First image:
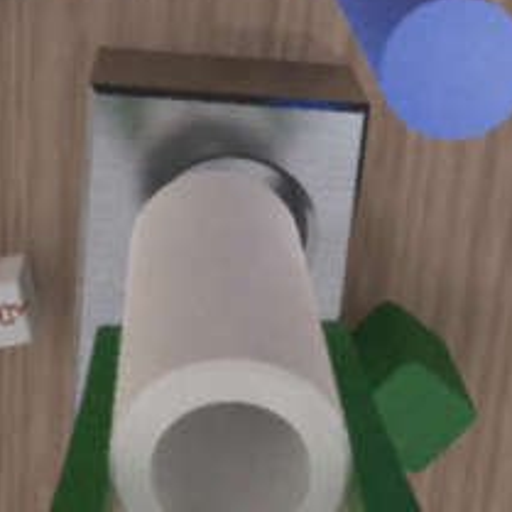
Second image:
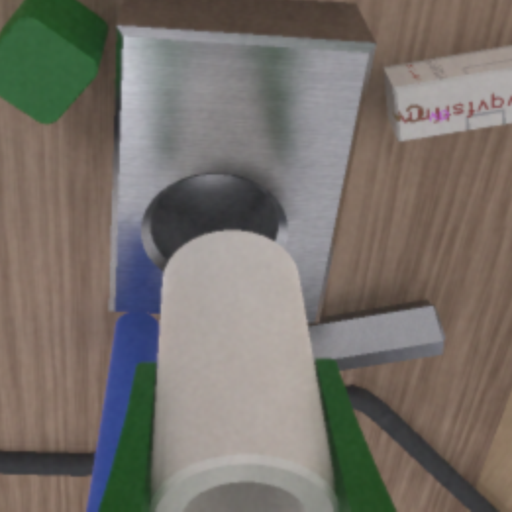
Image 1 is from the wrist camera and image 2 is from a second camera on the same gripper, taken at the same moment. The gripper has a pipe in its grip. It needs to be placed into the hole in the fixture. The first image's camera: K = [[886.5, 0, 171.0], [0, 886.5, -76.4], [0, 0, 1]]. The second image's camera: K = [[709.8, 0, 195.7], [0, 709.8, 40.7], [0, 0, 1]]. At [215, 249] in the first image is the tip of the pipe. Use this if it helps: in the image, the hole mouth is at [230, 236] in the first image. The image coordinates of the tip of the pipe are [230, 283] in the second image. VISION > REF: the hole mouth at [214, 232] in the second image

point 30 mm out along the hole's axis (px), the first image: [240, 334]
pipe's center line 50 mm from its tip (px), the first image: [230, 465]
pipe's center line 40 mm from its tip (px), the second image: [240, 454]
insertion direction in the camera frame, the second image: [0.00, -0.44, 0.90]
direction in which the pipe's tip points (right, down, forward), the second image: [0.00, -0.44, 0.90]
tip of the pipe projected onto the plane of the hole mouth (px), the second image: [228, 246]
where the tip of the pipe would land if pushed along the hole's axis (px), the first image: [212, 215]
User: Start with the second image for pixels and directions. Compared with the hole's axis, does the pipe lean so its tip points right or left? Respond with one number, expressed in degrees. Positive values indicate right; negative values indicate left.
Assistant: 0.0
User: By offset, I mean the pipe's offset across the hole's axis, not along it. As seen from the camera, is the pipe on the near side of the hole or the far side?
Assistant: far
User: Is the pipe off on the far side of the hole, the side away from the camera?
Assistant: Yes
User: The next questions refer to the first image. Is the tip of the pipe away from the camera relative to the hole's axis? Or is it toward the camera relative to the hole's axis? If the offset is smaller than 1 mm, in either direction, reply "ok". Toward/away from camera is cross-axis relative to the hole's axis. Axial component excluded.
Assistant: toward
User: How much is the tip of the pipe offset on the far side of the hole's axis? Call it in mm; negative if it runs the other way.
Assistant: -4.6
